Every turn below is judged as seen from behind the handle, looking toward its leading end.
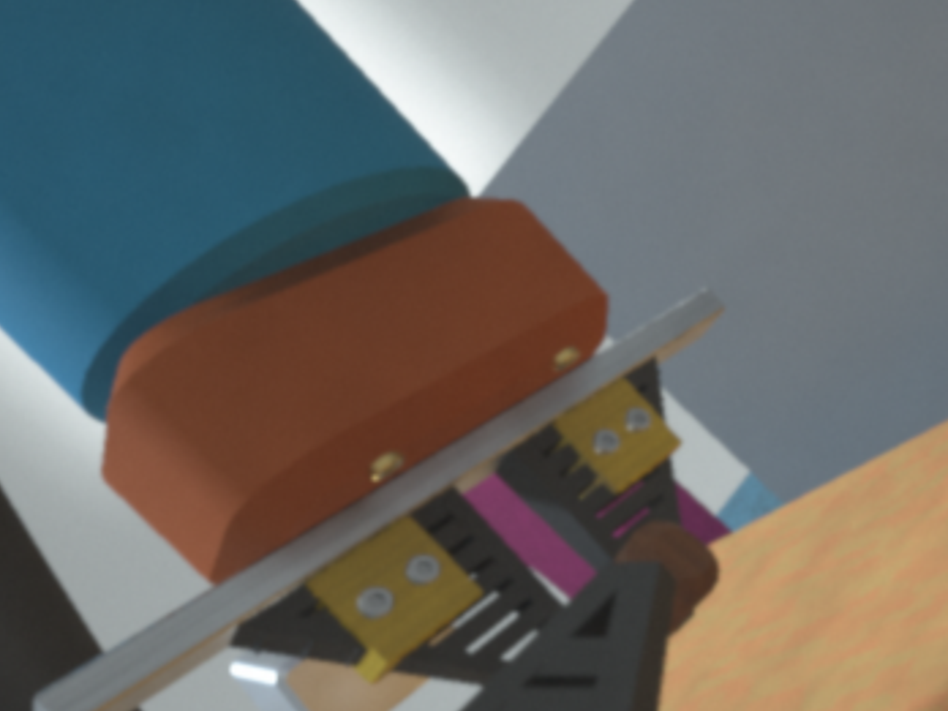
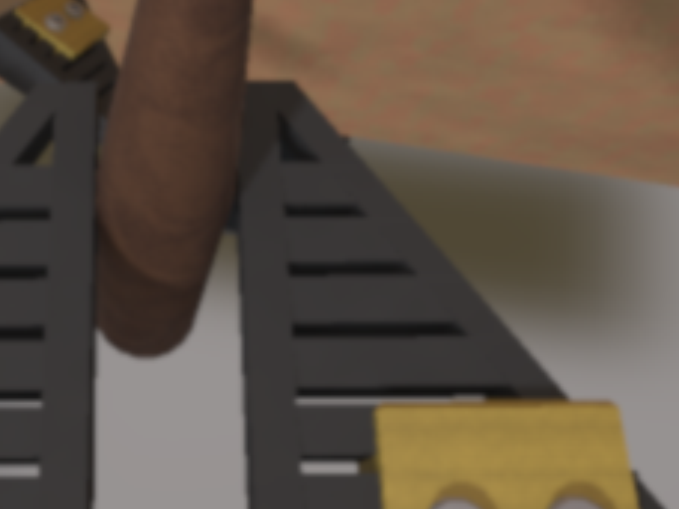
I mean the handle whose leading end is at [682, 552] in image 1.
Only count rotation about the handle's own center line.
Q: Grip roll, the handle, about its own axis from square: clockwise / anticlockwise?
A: clockwise
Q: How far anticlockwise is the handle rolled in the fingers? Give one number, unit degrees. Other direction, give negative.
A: -9
